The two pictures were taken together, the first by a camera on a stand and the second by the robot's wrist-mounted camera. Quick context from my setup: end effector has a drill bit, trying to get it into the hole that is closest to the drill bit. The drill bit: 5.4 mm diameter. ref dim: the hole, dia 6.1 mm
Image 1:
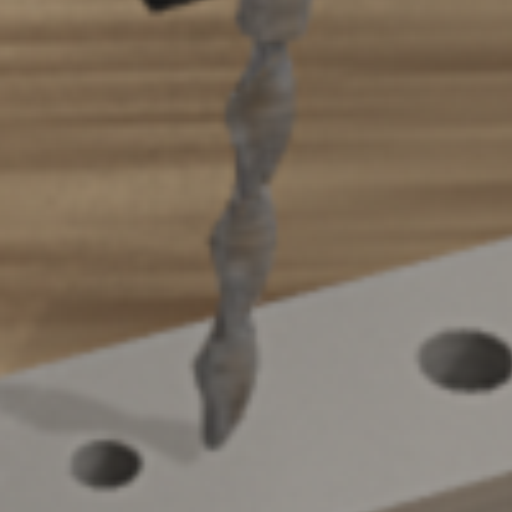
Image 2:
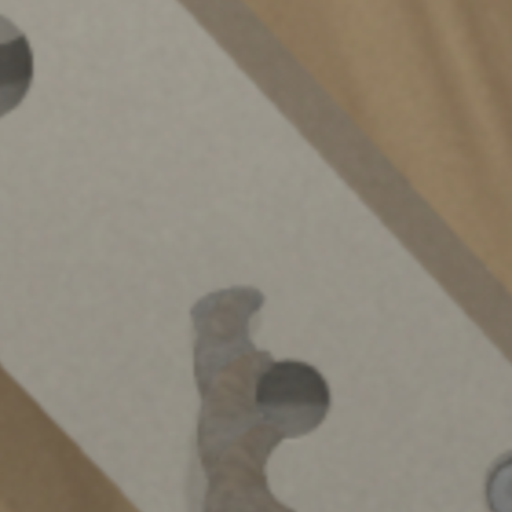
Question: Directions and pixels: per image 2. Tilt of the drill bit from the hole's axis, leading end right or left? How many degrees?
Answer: left, 0.8°
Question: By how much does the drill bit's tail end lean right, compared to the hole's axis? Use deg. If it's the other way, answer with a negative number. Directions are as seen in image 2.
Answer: 0.8
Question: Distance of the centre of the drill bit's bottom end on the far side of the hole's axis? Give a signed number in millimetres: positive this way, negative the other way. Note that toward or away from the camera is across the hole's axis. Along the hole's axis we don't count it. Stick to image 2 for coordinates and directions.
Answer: -9
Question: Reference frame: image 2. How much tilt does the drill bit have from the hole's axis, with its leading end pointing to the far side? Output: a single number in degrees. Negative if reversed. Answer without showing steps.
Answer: 4.7
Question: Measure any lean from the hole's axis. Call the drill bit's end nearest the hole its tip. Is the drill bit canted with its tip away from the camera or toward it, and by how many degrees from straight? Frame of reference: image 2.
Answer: Tip away from the camera, 4.7°
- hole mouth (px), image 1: (104, 462)
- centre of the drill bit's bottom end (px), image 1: (216, 429)
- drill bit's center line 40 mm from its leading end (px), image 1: (267, 51)
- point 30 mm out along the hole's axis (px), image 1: (103, 180)
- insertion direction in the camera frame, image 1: [0.03, 0.78, 0.63]
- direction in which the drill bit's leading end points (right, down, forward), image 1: [-0.05, 0.75, 0.66]
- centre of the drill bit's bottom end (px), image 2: (227, 304)
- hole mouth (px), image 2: (288, 401)
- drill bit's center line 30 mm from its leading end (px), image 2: (243, 457)
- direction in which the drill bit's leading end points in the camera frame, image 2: [-0.05, -0.07, 1.00]
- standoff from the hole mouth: 2 mm
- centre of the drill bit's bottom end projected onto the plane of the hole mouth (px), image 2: (226, 292)
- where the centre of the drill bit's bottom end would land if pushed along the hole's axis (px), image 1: (216, 450)
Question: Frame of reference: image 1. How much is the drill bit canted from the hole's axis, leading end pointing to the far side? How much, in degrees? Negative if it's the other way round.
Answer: 1.8
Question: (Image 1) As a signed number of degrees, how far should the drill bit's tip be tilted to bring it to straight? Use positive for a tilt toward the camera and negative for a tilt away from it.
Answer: +1.8°
